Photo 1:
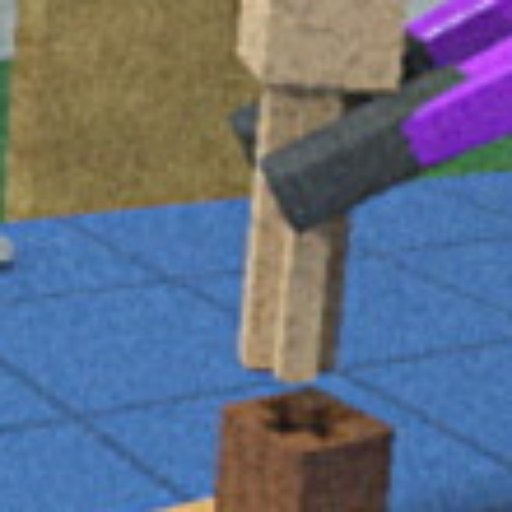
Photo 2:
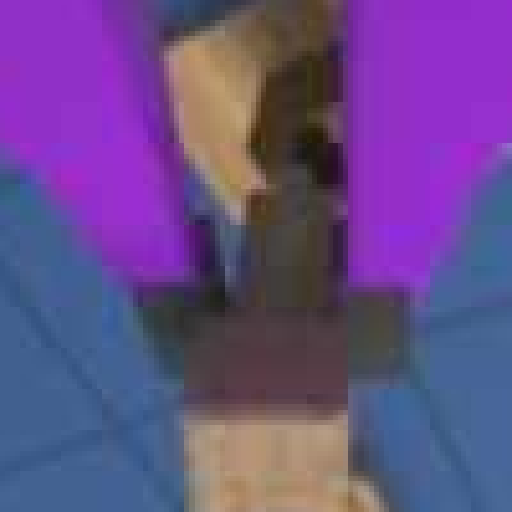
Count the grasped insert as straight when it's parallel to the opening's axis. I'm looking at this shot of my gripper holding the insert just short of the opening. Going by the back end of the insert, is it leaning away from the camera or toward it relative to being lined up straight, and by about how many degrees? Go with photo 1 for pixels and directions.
Toward the camera, 2.2°
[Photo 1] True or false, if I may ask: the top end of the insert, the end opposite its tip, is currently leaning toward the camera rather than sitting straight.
True
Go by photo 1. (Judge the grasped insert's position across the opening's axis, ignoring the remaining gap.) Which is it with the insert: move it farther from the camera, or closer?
Move it closer to the camera, 2.9 mm.
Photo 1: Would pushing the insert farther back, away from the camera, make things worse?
Yes
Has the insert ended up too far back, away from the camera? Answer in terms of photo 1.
Yes
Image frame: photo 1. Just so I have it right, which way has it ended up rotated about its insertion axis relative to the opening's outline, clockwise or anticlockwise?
Clockwise
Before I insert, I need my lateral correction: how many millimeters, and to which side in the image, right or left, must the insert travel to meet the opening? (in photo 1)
3.1 mm, right
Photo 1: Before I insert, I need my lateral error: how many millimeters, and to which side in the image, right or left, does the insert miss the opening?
3.1 mm, left
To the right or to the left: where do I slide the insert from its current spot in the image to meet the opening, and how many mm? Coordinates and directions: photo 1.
To the right, 3.1 mm
